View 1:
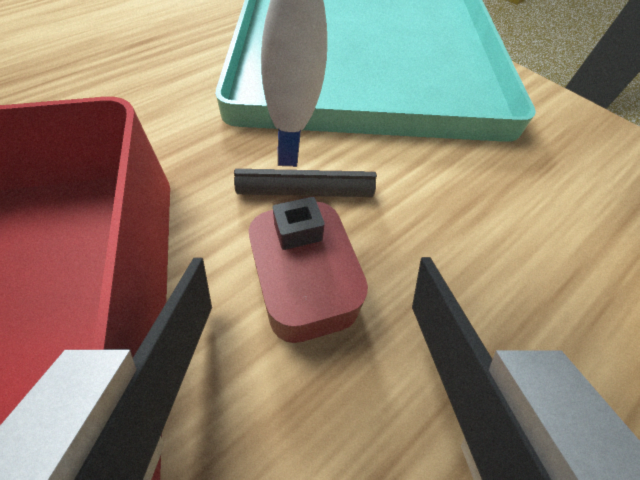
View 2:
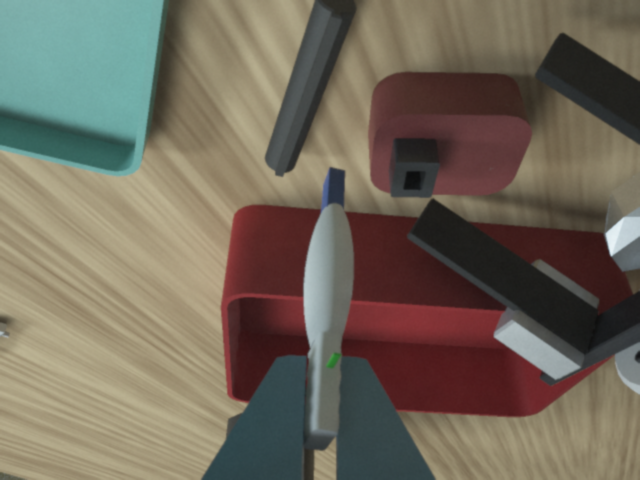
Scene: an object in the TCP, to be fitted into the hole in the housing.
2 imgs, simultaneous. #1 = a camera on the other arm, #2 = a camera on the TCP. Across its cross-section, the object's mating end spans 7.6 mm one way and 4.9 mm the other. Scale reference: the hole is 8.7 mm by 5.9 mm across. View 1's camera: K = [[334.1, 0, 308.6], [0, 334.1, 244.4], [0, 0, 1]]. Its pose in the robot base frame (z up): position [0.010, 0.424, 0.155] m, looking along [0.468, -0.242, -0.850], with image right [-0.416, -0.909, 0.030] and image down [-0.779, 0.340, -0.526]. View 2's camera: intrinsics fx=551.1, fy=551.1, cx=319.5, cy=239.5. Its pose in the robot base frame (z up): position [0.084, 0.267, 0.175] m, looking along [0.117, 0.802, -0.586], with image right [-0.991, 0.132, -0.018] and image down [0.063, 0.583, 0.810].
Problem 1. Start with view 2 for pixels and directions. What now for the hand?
Swing the object's back end 5° farther from the camera, pivoting on its tip. Twist it 14° counterclockwise, as seen from its back end. Shift the object 24 mm right and 5 mm farther from the camera. Then push it straight in.
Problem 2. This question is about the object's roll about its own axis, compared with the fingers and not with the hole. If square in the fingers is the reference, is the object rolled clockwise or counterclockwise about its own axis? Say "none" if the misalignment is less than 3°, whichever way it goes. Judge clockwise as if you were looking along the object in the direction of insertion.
Clockwise
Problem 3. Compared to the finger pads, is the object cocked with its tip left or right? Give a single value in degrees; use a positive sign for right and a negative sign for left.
2
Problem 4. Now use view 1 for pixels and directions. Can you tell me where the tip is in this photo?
(287, 162)
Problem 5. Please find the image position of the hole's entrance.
(298, 215)
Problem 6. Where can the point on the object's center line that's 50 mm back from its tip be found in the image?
(296, 15)
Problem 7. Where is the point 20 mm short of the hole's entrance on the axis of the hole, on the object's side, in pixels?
(298, 174)
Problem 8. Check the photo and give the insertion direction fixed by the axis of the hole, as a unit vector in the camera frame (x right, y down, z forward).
[-0.03, 0.53, 0.85]
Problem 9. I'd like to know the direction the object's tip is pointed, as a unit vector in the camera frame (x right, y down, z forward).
[-0.10, 0.57, 0.81]
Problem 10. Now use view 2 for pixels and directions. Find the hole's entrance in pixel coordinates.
(414, 180)
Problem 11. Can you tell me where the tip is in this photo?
(334, 177)
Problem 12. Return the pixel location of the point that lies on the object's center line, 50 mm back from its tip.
(326, 317)
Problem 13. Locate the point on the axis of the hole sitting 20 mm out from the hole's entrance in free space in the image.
(420, 233)
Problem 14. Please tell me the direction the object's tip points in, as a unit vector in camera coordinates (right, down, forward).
[0.05, -0.75, 0.65]
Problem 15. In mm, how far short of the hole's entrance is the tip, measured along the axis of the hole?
1 mm
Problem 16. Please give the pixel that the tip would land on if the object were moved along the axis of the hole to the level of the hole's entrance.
(334, 173)
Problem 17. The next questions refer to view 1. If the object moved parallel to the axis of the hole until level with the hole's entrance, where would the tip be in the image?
(287, 164)
